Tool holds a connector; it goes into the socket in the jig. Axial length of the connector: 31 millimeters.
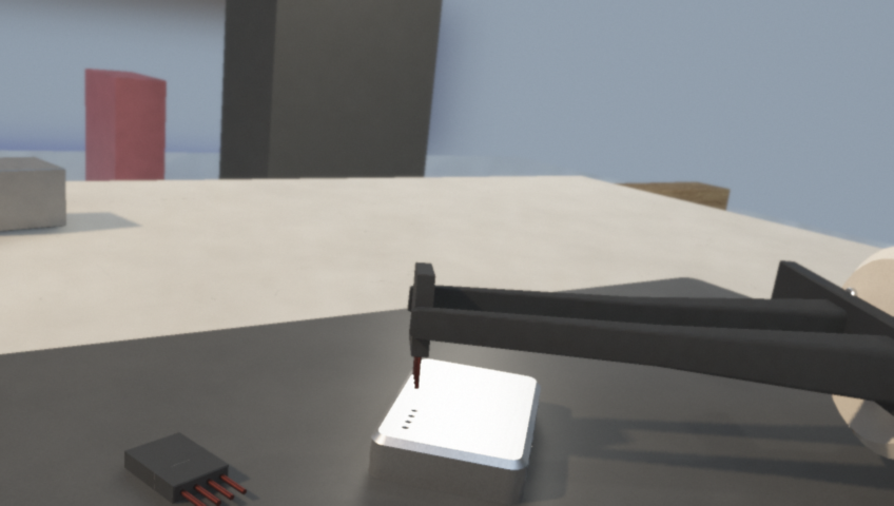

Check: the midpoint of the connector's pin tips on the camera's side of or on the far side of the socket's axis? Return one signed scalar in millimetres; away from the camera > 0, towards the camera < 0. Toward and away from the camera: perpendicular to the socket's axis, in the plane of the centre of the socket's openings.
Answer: 1
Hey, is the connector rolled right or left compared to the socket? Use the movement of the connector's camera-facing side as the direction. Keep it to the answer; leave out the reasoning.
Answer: right
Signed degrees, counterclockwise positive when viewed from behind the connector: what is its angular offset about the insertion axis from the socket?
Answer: +14.9
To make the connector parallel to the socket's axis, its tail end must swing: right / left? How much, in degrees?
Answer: right, 1.3°
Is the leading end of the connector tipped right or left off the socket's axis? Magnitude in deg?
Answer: right, 1.3°
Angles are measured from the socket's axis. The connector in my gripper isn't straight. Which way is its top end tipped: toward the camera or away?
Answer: Away from the camera.
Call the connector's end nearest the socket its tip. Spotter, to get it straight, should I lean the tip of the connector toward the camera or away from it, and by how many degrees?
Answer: Away from the camera, 3.6°
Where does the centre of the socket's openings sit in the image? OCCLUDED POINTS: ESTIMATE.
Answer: (409,418)
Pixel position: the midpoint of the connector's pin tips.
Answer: (415,381)
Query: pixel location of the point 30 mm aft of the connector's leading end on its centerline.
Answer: (425,270)
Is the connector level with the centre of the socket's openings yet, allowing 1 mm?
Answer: no
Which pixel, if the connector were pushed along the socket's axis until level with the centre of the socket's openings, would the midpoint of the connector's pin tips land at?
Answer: (411,418)
